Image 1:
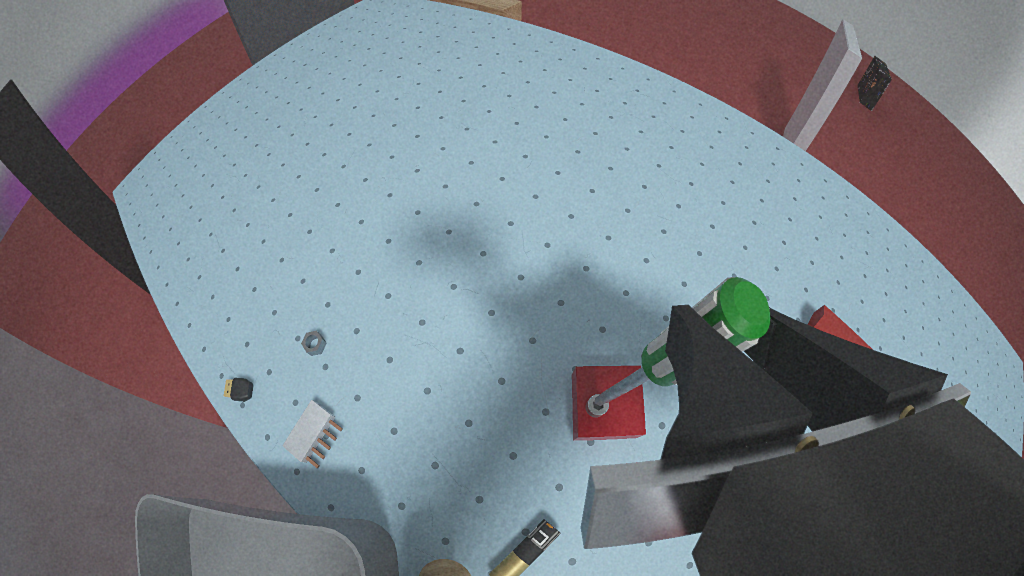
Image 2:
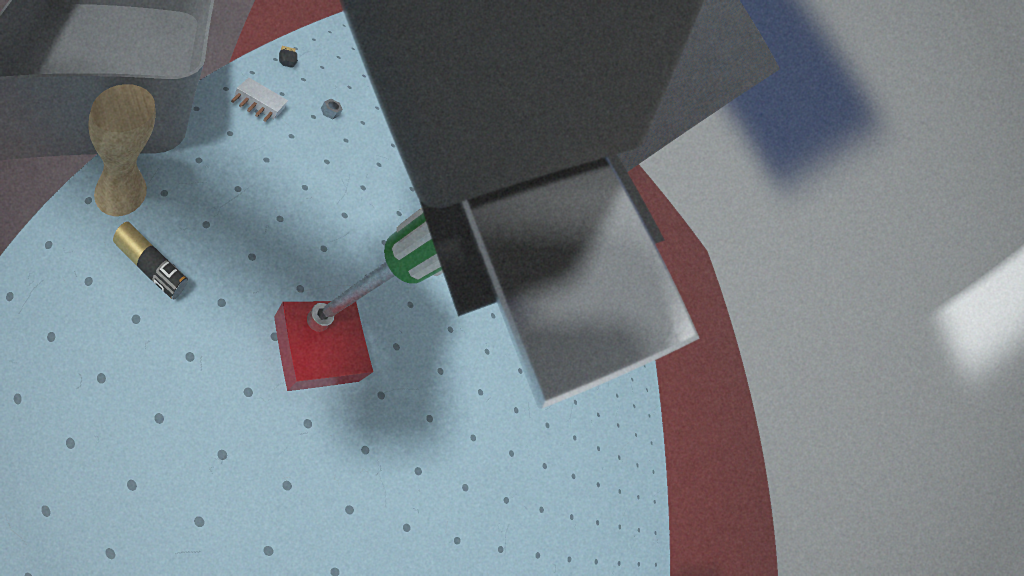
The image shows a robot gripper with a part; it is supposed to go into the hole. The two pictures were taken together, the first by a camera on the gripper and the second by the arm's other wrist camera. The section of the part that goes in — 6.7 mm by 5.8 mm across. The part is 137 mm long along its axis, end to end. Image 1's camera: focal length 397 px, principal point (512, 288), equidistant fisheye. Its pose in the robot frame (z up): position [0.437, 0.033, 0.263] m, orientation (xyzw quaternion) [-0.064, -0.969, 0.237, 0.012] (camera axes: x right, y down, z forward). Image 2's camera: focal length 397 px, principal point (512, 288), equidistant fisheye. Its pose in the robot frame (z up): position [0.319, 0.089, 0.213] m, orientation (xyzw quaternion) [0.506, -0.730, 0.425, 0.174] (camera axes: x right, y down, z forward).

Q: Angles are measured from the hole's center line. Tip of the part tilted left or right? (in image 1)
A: Left

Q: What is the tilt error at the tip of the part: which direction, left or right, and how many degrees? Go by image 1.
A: Left, 9°

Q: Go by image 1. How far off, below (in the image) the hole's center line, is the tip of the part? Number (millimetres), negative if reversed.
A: -1.8
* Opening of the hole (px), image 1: (598, 404)
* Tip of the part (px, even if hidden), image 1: (599, 400)
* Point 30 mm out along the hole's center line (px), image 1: (609, 393)
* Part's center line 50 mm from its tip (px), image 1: (635, 379)
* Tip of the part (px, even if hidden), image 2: (328, 311)
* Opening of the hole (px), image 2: (323, 313)
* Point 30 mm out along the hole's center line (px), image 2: (344, 288)
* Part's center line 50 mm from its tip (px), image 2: (372, 281)
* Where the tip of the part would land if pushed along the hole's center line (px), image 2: (326, 313)
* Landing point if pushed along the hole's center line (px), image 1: (598, 401)

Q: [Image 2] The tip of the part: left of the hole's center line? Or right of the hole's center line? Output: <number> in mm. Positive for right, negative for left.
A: 1.3

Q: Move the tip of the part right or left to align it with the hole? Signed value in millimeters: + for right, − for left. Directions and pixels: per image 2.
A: -1.3
